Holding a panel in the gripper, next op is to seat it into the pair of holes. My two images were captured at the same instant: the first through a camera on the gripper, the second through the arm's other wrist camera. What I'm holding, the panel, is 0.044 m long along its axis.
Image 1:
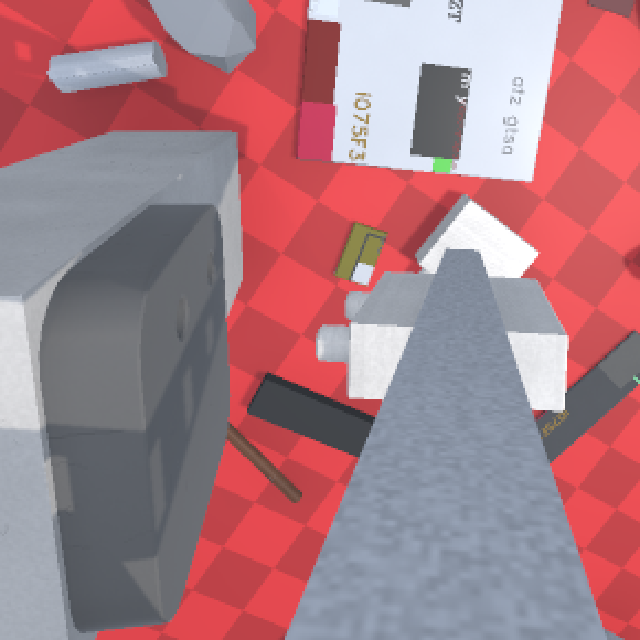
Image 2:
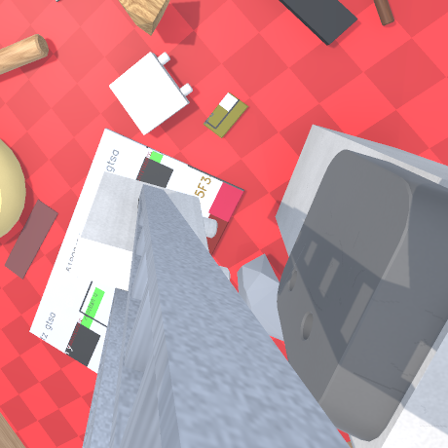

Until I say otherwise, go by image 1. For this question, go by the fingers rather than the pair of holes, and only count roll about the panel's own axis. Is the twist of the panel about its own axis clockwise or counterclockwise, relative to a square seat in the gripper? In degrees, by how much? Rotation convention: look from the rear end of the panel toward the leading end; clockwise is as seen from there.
9° clockwise

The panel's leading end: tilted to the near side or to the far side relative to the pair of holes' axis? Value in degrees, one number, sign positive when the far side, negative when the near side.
12

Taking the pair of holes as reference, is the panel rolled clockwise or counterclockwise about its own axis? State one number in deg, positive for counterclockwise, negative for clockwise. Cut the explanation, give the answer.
-9
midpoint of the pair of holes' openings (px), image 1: [198, 290]
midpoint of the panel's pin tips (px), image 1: [334, 322]
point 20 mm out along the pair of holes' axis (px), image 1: [298, 287]
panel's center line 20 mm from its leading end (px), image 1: [429, 327]
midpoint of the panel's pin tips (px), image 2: [220, 251]
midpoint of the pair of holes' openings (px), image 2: [298, 300]
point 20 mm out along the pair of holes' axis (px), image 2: [235, 275]
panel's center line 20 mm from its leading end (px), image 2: [160, 235]
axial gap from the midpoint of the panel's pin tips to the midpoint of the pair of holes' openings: 27 mm
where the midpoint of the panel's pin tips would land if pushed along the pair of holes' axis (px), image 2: [308, 286]
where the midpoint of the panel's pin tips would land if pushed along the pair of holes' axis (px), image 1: [197, 327]

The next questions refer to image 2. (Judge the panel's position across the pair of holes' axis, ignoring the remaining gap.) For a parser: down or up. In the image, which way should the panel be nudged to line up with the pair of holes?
down
